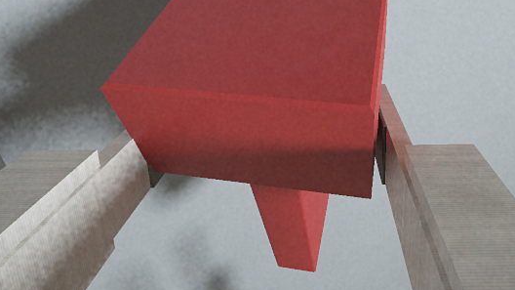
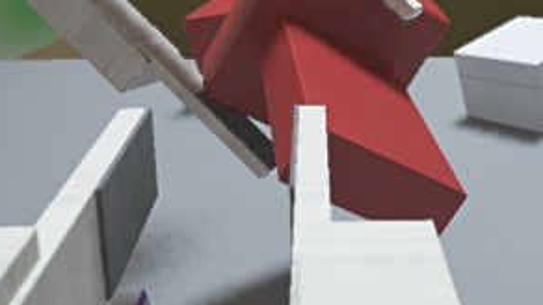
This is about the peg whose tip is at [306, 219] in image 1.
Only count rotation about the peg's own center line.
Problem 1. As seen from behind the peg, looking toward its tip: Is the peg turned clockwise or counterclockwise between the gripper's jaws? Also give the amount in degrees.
clockwise, 10 deg
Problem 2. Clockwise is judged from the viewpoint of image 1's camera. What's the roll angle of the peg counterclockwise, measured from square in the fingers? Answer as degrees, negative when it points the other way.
-10
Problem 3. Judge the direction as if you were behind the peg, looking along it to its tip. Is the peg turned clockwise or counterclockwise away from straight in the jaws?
clockwise
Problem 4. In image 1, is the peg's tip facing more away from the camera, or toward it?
away
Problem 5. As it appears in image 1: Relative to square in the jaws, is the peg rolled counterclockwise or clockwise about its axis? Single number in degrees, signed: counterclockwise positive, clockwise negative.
-10
